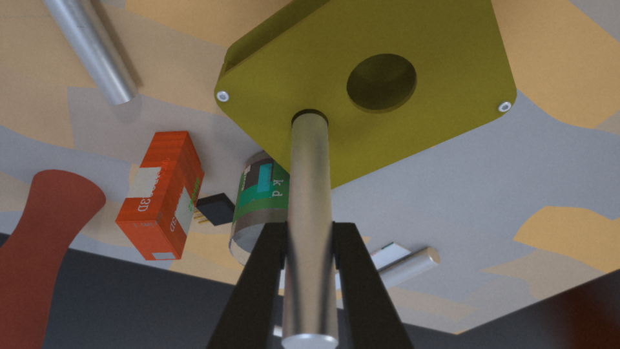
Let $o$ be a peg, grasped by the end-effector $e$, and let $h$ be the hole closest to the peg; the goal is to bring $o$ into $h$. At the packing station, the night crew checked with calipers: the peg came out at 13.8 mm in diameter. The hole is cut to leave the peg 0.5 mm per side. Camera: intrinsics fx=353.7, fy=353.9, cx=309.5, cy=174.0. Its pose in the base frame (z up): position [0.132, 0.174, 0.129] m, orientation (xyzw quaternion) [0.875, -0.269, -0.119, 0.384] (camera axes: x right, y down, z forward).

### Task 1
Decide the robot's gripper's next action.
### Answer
It's lined up and straight, so push it straight in.
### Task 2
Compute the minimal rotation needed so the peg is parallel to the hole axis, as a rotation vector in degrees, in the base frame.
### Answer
[0, 0, 0]
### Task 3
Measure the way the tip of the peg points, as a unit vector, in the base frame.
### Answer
[0.00, 0.01, -1.00]
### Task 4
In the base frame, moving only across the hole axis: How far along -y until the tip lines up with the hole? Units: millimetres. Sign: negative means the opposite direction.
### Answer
-0.1
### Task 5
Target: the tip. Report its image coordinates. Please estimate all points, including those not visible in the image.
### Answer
(309, 126)
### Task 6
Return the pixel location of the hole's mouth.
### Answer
(309, 123)
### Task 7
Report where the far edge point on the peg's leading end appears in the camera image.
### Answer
(309, 137)
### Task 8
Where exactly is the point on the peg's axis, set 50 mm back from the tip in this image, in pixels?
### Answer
(309, 234)
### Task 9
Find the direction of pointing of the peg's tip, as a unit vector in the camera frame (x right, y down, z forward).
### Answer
[0.00, -0.74, 0.67]
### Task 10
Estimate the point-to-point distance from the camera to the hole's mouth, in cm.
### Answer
14.2 cm
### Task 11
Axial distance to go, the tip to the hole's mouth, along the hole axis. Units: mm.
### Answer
1.4 mm
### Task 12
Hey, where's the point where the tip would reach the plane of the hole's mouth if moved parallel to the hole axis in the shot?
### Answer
(310, 123)
